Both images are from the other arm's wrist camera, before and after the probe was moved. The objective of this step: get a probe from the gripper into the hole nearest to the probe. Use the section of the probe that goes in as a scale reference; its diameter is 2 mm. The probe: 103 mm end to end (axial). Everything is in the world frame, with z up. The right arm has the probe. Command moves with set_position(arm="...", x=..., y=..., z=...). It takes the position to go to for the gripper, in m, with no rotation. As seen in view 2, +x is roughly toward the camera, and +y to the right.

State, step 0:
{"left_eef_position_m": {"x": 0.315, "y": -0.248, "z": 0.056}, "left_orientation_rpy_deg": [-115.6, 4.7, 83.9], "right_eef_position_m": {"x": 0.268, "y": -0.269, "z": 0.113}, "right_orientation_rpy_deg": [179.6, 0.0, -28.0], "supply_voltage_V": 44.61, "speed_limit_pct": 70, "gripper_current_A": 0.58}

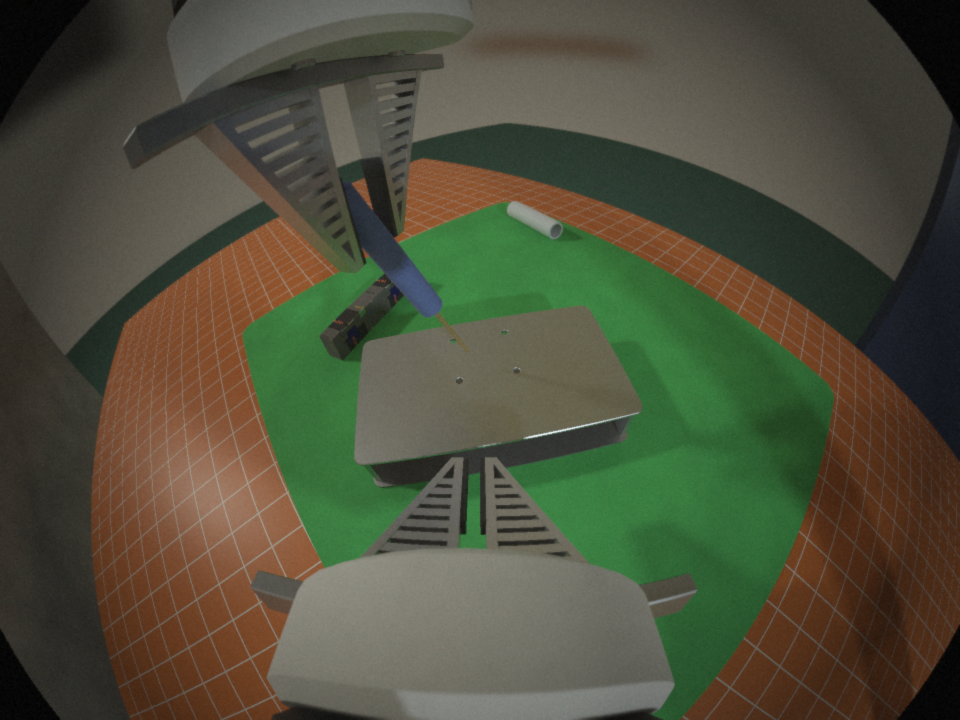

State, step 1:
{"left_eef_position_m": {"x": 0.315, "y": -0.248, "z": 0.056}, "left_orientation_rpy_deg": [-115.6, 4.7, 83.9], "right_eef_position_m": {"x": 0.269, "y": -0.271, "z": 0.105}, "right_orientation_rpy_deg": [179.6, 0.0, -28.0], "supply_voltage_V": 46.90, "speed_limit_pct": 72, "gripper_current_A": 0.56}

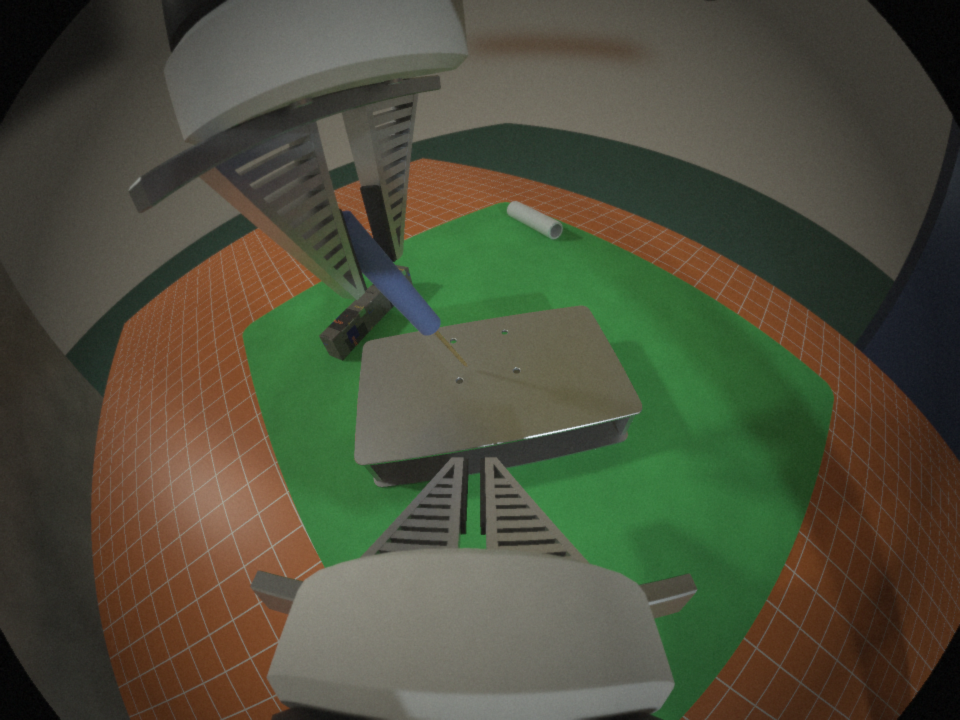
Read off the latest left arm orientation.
[-115.6, 4.7, 83.9]
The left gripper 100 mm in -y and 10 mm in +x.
set_position(arm="left", x=0.325, y=-0.348, z=0.056)
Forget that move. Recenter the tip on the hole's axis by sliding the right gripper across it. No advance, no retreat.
set_position(arm="right", x=0.275, y=-0.276, z=0.105)
